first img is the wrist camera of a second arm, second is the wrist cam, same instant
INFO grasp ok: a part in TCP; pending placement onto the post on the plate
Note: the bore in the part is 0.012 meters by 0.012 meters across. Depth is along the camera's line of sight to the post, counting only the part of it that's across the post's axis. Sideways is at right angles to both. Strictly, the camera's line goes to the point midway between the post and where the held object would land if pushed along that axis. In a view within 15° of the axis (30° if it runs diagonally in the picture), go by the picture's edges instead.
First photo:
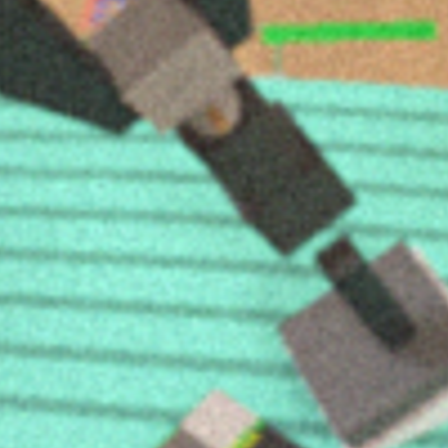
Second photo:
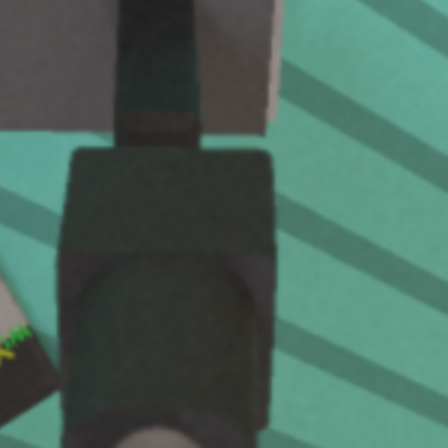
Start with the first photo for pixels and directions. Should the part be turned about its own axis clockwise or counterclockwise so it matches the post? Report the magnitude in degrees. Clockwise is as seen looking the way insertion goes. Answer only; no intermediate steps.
clockwise, 1.4°

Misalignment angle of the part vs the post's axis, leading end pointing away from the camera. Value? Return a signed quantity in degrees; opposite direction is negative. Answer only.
5.6

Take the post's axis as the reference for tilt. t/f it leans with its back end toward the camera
true

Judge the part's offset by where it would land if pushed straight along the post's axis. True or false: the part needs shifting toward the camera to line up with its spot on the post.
True

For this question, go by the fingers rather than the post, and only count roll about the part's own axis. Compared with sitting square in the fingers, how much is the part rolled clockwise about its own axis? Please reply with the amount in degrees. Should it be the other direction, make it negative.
-0.1
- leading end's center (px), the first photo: (299, 199)
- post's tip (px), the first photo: (334, 254)
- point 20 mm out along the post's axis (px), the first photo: (303, 215)
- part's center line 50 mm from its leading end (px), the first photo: (202, 95)
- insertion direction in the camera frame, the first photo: [0.36, 0.31, 0.88]
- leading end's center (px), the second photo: (171, 233)
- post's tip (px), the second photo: (157, 159)
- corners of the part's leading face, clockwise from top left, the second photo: (69, 144), (274, 147), (266, 316), (75, 313)
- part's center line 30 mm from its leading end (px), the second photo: (163, 393)
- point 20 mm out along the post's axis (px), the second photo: (157, 230)
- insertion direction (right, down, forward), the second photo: [0.00, -0.55, 0.84]
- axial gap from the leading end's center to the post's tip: 23.7 mm
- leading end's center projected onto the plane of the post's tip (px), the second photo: (168, 148)
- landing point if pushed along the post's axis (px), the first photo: (336, 246)

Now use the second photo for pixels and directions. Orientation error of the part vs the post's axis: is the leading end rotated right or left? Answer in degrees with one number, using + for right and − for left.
2.2

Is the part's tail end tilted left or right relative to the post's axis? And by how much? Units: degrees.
left, 2.2°
